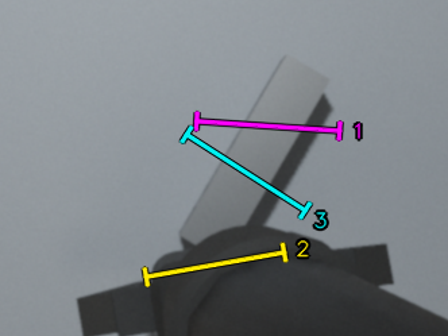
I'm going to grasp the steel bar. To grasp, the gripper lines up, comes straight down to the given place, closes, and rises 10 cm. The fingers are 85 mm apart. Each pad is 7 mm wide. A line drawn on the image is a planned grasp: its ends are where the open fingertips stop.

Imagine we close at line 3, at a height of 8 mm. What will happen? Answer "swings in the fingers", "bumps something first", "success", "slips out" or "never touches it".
success
